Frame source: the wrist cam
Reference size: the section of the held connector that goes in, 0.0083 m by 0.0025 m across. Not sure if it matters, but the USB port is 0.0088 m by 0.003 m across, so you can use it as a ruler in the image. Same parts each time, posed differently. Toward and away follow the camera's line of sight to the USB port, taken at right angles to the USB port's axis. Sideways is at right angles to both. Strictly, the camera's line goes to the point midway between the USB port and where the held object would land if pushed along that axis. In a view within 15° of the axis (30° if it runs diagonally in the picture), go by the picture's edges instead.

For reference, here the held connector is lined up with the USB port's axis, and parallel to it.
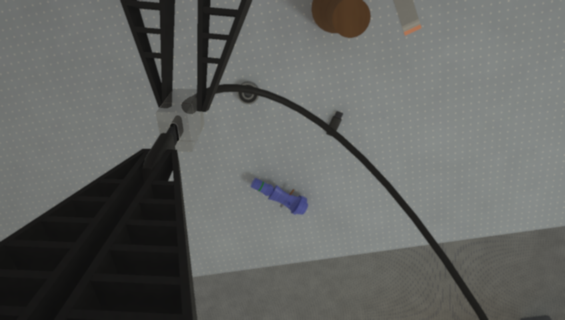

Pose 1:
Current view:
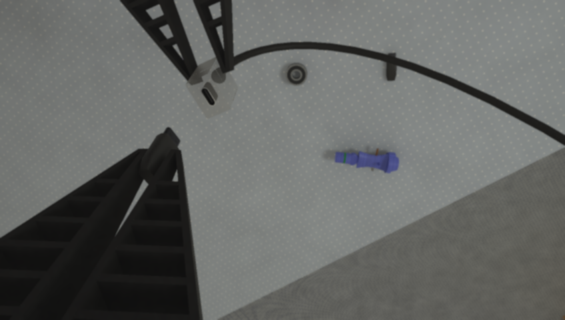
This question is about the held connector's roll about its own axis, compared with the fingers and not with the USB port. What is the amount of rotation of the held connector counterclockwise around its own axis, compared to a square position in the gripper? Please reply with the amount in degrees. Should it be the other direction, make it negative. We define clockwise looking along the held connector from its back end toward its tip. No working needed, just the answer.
28
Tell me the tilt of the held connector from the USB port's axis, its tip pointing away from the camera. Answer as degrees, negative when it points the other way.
0
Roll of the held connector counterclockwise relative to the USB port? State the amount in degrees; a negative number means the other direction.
2
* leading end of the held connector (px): x=173, y=135

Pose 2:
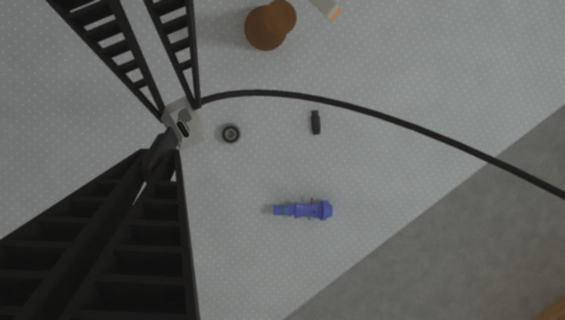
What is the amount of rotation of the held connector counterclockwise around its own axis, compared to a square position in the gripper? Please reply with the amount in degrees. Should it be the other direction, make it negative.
16
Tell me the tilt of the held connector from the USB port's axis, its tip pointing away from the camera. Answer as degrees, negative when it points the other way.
-15
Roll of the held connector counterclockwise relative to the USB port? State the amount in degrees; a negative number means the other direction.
-8
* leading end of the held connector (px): x=173, y=135

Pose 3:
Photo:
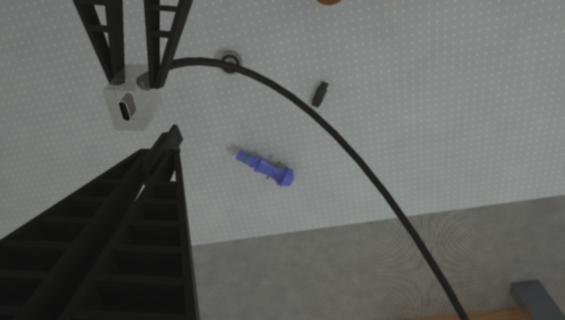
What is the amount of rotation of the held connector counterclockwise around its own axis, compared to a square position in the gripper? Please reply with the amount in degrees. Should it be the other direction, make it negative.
11
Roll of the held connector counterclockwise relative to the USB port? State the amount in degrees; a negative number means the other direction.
11
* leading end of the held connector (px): x=178, y=132

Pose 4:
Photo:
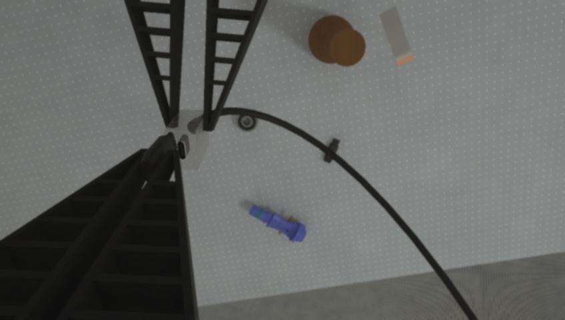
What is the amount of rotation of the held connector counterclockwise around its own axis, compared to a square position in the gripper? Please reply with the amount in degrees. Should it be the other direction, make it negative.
10
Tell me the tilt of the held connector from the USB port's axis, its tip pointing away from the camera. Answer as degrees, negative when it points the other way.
5
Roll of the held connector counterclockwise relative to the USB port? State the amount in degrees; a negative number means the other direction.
10
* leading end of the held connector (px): x=172, y=140

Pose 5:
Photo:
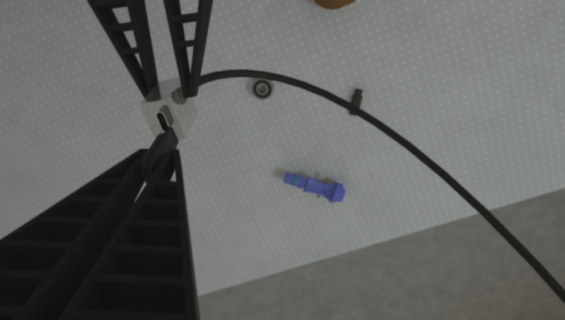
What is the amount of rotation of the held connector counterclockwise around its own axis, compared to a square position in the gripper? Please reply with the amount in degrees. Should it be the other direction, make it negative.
15
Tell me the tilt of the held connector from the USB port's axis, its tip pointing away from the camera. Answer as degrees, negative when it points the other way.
0
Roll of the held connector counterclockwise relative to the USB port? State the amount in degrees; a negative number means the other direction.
3
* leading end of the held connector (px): x=173, y=135

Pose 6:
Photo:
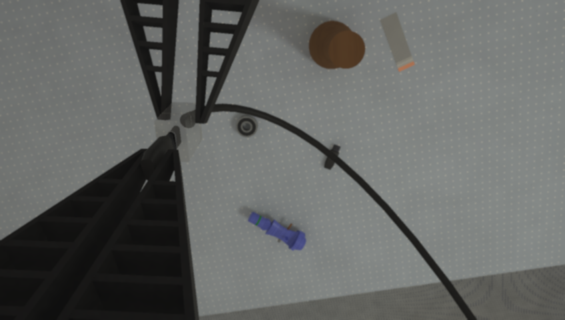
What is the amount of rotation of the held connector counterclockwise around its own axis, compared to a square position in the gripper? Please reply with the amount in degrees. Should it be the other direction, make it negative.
11
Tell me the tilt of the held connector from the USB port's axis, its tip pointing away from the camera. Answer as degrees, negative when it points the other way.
6
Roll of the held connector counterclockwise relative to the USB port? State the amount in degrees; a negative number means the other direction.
10
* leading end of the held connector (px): x=171, y=142

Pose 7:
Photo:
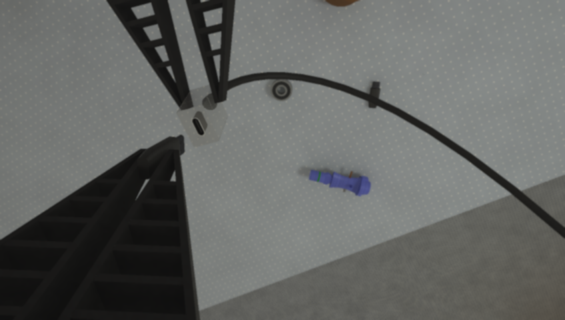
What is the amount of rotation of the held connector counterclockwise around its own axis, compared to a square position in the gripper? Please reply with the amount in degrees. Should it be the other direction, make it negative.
-1
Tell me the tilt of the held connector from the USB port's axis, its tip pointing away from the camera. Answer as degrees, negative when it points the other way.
8
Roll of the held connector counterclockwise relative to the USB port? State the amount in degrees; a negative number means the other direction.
-18
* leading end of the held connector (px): x=181, y=144
